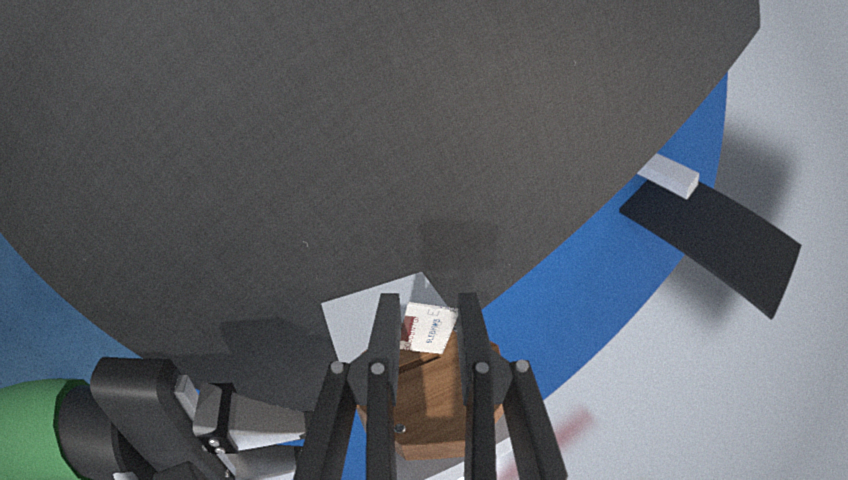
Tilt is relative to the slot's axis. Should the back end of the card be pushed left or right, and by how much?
Left, 14.4°
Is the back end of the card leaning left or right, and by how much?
Right, 14.4°
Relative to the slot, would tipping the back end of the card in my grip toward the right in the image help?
No
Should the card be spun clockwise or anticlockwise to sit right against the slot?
anticlockwise
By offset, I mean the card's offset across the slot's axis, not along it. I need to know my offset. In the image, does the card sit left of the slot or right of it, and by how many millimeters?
Right of it, 1 mm
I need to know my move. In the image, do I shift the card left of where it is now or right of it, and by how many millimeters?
Left of it, 1 mm
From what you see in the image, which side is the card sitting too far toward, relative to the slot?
The right
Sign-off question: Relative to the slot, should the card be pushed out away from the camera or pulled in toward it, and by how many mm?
Out away from the camera, 2 mm
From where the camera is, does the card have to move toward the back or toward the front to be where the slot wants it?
back
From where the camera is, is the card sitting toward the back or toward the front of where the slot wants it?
front
